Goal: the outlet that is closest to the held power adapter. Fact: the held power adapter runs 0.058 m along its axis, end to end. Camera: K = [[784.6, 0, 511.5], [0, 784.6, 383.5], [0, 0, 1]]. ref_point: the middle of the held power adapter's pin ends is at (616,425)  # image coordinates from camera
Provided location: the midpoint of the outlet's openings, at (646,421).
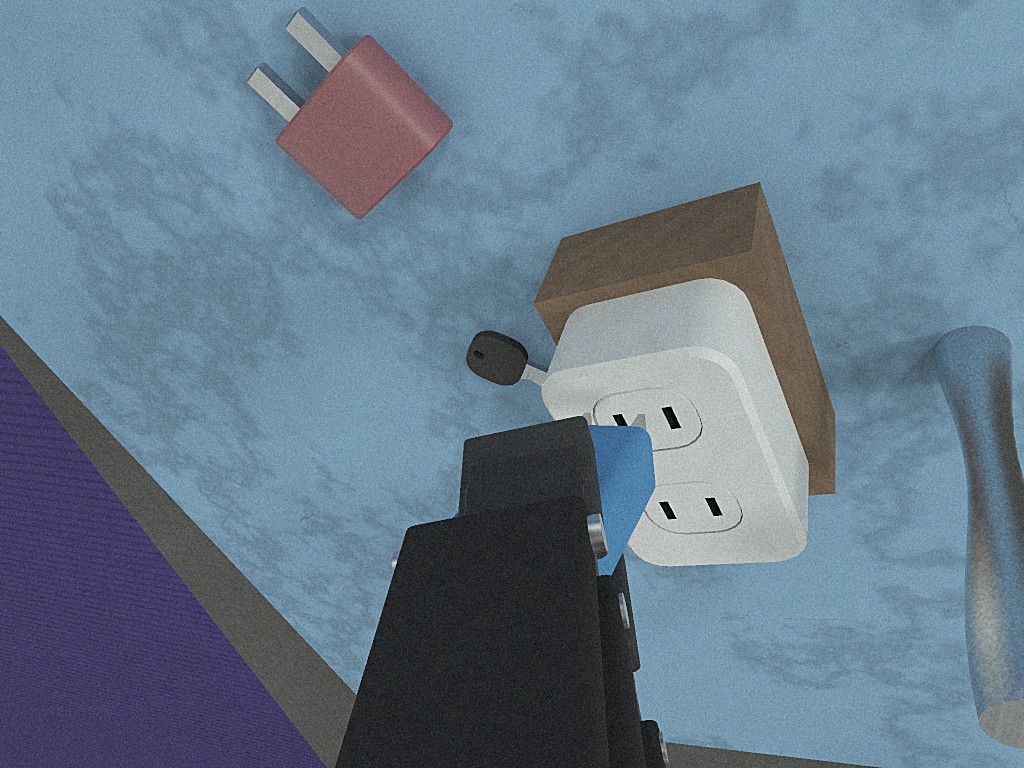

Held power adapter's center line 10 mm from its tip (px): (603,443)
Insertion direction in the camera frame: [0.28, -0.67, 0.69]
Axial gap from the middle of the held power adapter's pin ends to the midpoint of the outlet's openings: 10.6 mm
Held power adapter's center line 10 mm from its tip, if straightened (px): (607,457)
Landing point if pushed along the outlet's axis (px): (624,393)
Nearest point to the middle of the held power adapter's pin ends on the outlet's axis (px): (639,453)

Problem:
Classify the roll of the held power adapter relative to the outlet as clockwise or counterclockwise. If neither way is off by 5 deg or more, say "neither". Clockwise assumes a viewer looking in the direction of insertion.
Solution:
Clockwise

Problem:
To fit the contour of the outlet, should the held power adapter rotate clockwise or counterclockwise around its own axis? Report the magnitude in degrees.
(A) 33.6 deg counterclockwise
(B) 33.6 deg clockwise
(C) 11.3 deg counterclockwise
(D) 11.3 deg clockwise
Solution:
C

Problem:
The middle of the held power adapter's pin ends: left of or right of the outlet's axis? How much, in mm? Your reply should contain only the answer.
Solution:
Left, 6.6 mm

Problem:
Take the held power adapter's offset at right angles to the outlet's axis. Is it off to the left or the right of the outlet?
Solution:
left

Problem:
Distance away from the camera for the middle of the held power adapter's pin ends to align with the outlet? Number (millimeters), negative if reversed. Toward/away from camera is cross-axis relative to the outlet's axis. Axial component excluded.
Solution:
7.4

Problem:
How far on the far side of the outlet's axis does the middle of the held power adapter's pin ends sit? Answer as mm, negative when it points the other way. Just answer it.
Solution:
-7.4

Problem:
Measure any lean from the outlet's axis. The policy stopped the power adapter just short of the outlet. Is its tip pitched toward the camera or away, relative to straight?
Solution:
Its tip is pitched away from the camera.

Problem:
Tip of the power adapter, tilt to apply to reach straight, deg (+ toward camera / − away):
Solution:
19.3°

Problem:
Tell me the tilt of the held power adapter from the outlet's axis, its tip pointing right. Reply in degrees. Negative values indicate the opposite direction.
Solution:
8.9
